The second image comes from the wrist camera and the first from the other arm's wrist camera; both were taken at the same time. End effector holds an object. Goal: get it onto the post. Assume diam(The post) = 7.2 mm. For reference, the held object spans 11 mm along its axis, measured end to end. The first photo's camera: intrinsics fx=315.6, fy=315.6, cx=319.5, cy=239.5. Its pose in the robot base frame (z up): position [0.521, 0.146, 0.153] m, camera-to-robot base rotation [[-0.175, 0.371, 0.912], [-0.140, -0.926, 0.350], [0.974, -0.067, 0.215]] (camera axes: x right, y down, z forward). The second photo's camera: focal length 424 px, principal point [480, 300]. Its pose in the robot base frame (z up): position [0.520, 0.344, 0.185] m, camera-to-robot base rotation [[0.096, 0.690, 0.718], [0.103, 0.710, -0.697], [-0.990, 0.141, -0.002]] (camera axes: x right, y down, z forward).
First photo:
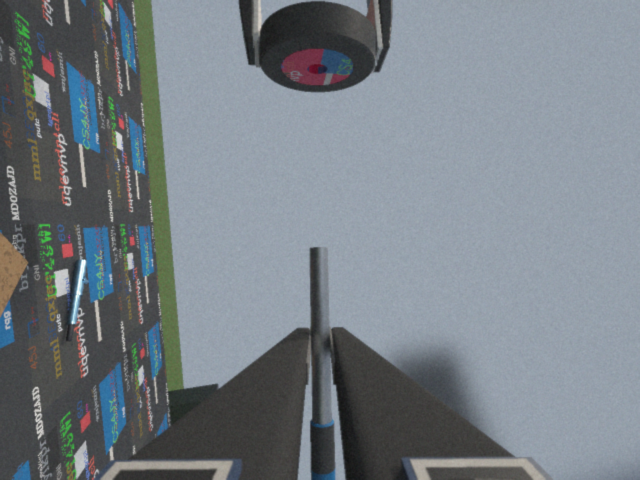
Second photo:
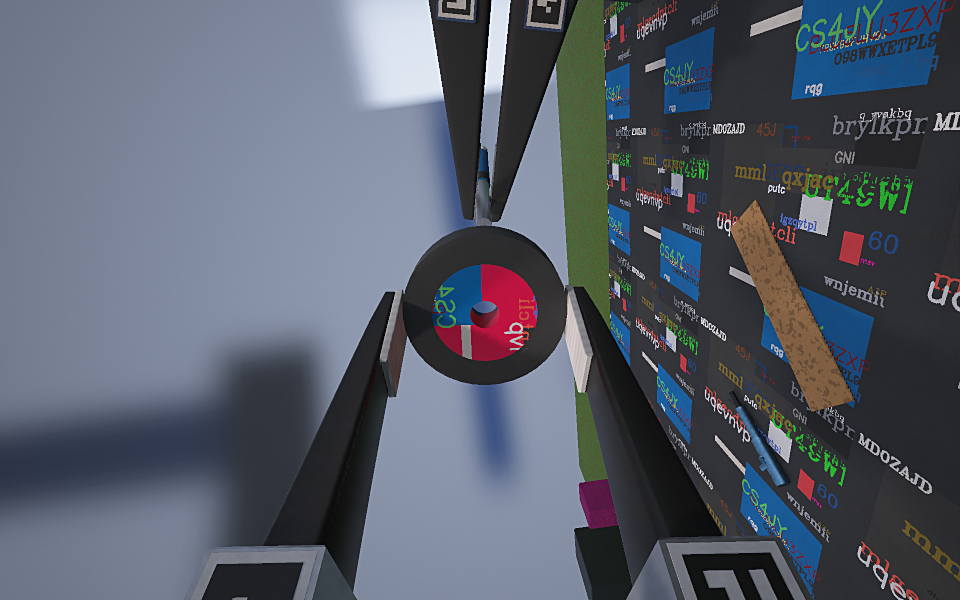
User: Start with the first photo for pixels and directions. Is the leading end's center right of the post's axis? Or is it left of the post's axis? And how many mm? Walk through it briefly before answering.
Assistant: Leading end at [317, 69], post at [318, 247]
Gap along the axis ≈ 72.1 mm
Pushed straight on, it lands at [321, 246]
Its miss has a component of 2.8 px right
Scale that way ≈ 2.61 px/mm
Offset = 2.8 / 2.61 = 1.1 mm
So: right, 1.1 mm

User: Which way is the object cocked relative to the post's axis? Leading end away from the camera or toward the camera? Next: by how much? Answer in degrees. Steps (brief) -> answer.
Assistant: Leading end at [317, 69]
10 mm back along its center line: [317, 43]
If it were straight, that would be at [316, 46]
The difference has a component of 2.9 px toward the camera
At about 1.81 px/mm, that's 2.9 / 1.81 = 1.6 mm
Its tail end leans asin(1.6 / 10) = 9° that way, so its leading end points away from the camera
So: away, 9°

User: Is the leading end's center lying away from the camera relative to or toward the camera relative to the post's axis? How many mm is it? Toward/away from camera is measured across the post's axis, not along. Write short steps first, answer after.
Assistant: The first photo: leading end at [317, 69], post at [318, 247]
The second photo: leading end at [484, 300], post at [484, 225]
Let g be the gap along the axis, d the offset away from the first photo's camera, and s the offset to the right in the first photo
s ≈ 1.1 mm
In the first photo it looks 72.1 mm out along the axis: 1.0 g - 0.09 d = 72.1
In the second photo it looks 22.3 mm out along the axis: 0.36 g + 0.92 d - 0.12 s = 22.3
Solving: g = 71.8 mm, d = -3.7 mm
So: toward, 3.7 mm

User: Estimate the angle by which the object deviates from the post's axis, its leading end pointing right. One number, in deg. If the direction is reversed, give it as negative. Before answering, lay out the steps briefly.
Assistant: Leading end at [317, 69]
10 mm back along its center line: [317, 43]
If it were straight, that would be at [316, 46]
The difference has a component of 0.5 px right
At about 2.47 px/mm, that's 0.5 / 2.47 = 0.2 mm
Its tail end leans asin(0.2 / 10) = 1° that way, so its leading end points left
So: -1
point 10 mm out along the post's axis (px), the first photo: [318, 222]
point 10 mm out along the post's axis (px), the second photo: [484, 234]
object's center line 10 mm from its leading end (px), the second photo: [484, 313]
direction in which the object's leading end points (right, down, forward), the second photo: [0.00, -0.37, 0.93]
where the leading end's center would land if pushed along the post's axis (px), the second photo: [482, 216]
